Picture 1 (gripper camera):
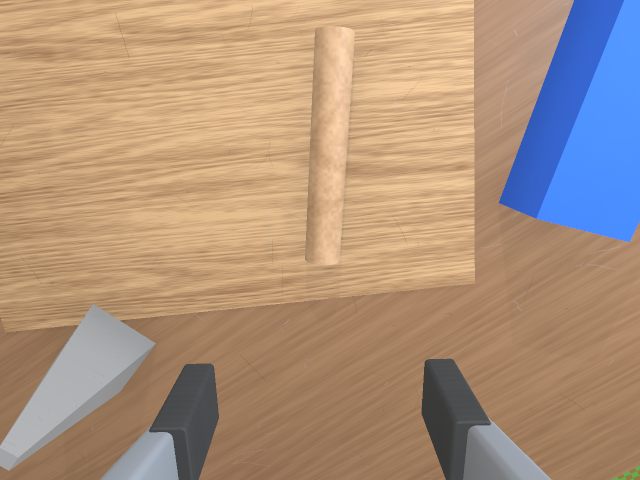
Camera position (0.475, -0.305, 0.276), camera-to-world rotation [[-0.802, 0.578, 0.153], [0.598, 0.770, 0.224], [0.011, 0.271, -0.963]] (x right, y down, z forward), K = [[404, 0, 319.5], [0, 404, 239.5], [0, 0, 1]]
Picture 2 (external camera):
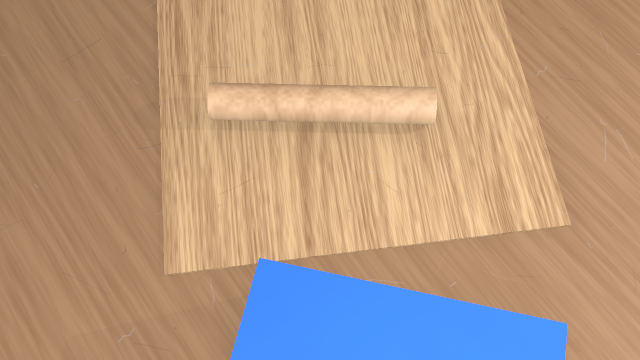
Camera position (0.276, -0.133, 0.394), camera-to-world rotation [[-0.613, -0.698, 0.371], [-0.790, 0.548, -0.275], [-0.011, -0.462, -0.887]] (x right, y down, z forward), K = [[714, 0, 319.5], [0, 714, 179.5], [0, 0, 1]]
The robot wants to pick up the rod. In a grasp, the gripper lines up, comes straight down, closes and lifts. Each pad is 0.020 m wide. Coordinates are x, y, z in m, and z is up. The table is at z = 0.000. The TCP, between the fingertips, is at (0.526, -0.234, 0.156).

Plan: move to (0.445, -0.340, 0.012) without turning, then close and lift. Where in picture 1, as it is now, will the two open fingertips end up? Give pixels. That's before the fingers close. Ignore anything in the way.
(261, 47) and (379, 45)

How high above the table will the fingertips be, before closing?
0.012 m

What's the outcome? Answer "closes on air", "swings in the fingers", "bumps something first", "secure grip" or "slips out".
secure grip
